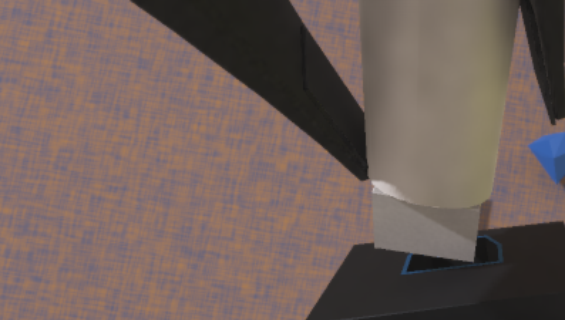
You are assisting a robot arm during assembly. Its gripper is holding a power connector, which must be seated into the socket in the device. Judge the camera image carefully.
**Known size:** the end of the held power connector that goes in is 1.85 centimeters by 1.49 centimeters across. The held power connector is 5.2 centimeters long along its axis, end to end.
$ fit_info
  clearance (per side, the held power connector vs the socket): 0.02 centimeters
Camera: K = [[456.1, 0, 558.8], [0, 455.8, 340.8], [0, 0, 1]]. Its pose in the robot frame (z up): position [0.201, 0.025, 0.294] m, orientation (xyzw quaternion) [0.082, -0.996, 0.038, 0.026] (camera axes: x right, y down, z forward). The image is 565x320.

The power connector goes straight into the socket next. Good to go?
No. Tilt the power connector's rear end 14 degrees left and 16 degrees farther from the camera, pivoting on its tip. Twist it 3 degrees counterclockwise, as seen from its rear end. Shift the power connector 4.2 mm right and 2.9 mm farther from the camera. Then guide it straight in.
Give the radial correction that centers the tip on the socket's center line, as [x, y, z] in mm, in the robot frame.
[-2.9, -3.1, -2.8]
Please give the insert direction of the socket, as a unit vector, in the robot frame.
[-0.23, 0.76, -0.60]
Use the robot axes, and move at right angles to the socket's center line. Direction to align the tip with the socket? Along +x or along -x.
-x
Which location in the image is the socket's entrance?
[454, 252]
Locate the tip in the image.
[429, 234]
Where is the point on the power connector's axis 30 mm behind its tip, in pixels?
[437, 75]
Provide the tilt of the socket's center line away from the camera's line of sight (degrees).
69 degrees
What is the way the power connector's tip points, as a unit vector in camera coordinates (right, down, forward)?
[-0.24, 0.69, 0.68]
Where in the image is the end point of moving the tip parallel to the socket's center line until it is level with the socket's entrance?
[435, 261]
